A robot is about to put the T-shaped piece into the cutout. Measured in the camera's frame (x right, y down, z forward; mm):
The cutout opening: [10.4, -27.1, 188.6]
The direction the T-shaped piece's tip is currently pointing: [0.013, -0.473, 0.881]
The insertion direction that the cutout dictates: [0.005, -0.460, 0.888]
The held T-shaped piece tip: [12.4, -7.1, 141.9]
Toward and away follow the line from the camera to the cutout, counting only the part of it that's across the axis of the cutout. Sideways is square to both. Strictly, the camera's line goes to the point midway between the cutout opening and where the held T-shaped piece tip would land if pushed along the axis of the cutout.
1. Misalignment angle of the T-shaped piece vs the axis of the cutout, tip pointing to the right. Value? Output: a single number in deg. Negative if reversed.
1
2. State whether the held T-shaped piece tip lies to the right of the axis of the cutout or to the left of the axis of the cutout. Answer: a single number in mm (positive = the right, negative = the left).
2.9
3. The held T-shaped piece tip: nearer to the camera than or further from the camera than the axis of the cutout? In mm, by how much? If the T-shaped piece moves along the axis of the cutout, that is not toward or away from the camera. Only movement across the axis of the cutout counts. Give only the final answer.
Nearer, 3.3 mm
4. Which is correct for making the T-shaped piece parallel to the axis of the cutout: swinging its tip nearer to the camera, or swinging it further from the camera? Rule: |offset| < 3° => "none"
none
